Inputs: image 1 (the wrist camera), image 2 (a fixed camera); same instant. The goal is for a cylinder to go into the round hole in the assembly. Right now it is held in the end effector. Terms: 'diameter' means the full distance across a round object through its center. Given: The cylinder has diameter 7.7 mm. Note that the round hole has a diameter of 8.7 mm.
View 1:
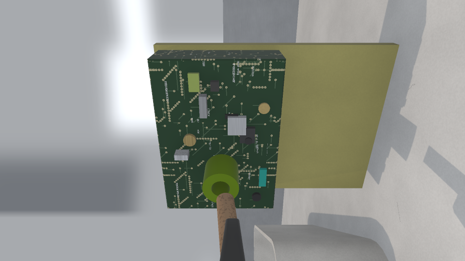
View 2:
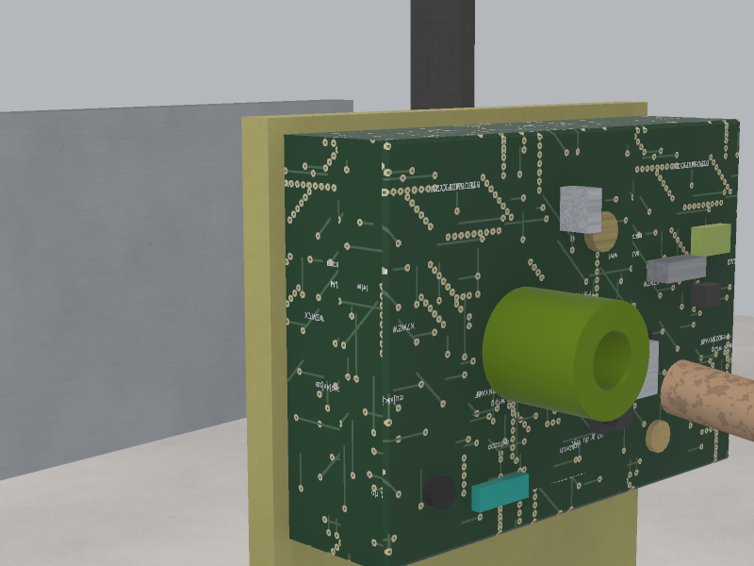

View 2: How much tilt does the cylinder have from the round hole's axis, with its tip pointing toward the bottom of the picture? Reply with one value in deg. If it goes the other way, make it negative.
-6

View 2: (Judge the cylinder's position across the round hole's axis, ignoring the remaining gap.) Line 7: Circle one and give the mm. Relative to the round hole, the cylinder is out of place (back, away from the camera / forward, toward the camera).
Back, away from the camera, 2 mm

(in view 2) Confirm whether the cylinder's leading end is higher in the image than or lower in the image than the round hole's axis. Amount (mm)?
Lower, 2 mm

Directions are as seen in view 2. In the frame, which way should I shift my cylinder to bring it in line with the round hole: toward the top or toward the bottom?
top
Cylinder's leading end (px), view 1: (225, 199)
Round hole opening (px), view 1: (220, 188)
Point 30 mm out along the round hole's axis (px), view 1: (217, 239)
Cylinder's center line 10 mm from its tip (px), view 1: (227, 216)
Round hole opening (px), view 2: (612, 361)
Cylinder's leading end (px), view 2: (677, 386)
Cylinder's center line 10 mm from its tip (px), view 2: (739, 406)
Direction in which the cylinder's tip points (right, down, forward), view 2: [-0.68, -0.21, 0.70]
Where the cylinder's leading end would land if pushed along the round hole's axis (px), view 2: (620, 375)
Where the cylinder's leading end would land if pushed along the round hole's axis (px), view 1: (225, 185)
